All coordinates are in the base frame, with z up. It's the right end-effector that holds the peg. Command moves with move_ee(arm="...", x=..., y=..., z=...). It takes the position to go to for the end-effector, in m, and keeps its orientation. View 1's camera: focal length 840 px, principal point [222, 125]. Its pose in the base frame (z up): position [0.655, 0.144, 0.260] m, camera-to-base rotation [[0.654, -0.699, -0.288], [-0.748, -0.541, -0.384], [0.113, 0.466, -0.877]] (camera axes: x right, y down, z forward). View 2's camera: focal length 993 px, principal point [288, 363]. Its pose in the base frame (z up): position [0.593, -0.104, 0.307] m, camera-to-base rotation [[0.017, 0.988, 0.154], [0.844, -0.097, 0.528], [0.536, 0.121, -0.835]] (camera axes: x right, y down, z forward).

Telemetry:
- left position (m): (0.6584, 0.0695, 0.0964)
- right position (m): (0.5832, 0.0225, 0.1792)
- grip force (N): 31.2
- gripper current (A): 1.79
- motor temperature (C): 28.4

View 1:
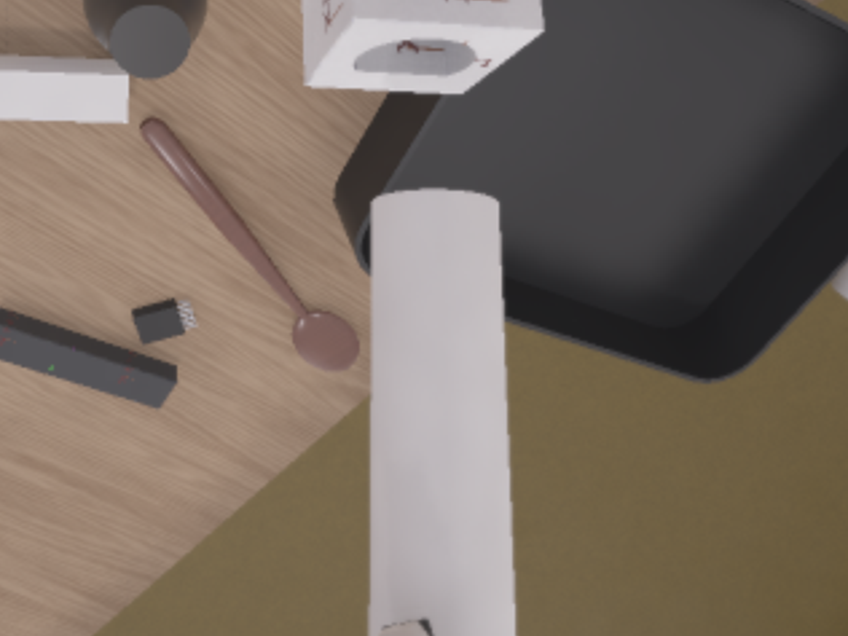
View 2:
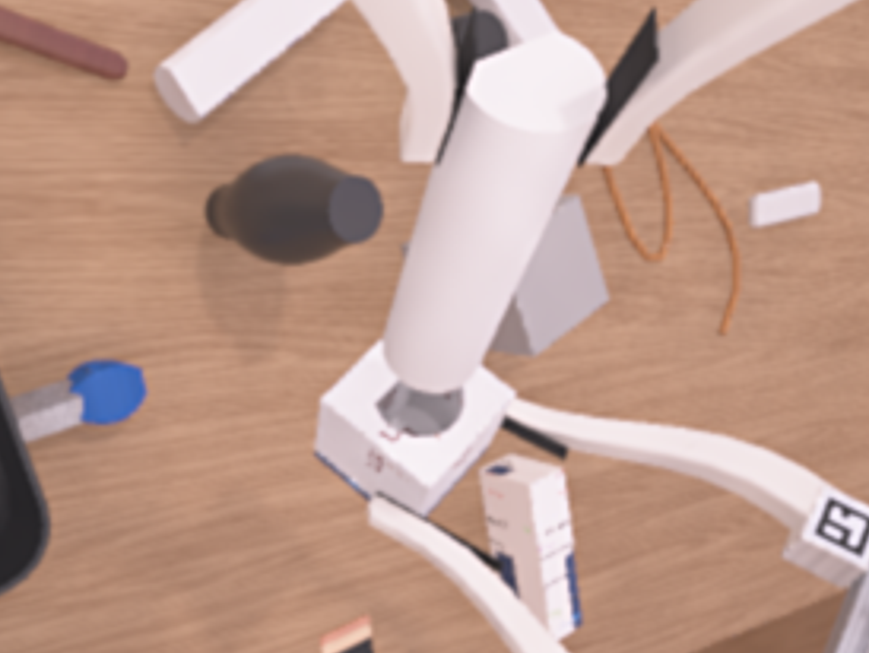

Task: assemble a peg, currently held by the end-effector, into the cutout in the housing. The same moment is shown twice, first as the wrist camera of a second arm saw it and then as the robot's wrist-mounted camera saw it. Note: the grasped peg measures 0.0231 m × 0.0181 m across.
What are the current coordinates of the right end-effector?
(0.5832, 0.0225, 0.1792)
